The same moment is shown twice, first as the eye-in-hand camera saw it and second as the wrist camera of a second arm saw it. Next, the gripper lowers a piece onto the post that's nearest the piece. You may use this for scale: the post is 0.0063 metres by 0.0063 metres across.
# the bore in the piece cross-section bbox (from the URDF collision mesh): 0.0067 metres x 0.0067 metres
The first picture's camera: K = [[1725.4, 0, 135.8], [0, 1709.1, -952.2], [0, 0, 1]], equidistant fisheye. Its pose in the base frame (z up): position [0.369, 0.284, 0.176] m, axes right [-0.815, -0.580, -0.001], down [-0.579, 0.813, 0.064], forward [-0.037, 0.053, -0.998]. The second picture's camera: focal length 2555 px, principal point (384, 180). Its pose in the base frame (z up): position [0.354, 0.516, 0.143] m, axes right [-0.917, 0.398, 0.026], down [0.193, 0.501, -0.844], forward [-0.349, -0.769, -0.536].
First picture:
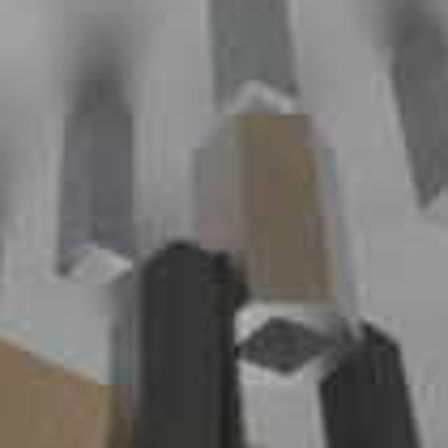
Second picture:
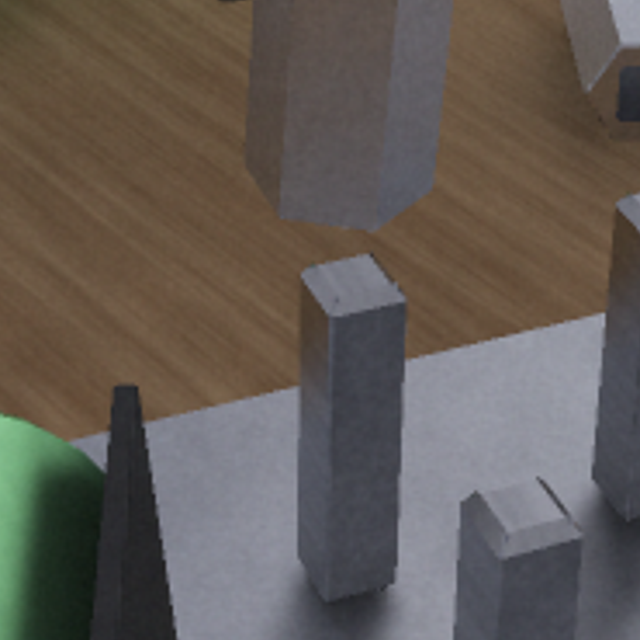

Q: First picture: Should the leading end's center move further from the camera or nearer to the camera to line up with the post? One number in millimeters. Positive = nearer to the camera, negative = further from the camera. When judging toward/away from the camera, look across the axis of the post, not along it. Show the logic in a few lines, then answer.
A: The first picture: leading end at (264, 153), post at (258, 117)
The second picture: leading end at (337, 180), post at (353, 274)
Let g be the gap along the axis, d the offset away from the first picture's camera, and s the offset to the right in the first picture
s ≈ 0.2 mm
In the first picture it looks 3.8 mm out along the axis: 0.64 g + 0.77 d = 3.8
In the second picture it looks 6.8 mm out along the axis: 0.82 g - 0.24 d + 0.51 s = 6.8
Solving: g = 7.7 mm, d = -1.5 mm
Answer: -1.5

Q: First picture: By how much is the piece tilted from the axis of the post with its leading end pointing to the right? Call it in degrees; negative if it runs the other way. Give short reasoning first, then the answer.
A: Leading end at (264, 153)
20 mm back along its center line: (277, 300)
If it were straight, that would be at (278, 291)
The difference has a component of 1.7 px to the left
At about 11.62 px/mm, that's 1.7 / 11.62 = 0.1 mm
Its rear end leans asin(0.1 / 20) = 0° that way
Answer: 0

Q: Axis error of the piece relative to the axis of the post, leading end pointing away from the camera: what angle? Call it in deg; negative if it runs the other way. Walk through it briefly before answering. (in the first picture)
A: If it were straight, the piece would be seen about 41° from end-on
It's seen about 45° from end-on
Its rear end leans 45 - 41 = 4° further from the camera, so its leading end points nearer to the camera
Answer: -4

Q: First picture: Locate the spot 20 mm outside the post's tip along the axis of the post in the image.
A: (271, 246)

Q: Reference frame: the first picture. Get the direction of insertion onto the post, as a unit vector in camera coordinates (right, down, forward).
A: [0.00, -0.06, 1.00]

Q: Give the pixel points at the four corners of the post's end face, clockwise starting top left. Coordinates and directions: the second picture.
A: (307, 263), (371, 249), (399, 285), (334, 300)

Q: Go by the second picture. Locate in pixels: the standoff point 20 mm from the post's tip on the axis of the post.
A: (359, 39)

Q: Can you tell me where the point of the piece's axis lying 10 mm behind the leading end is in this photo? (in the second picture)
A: (347, 63)

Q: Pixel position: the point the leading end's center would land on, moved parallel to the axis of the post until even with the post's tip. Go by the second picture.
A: (336, 267)

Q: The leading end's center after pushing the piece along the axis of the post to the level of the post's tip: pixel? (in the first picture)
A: (259, 106)
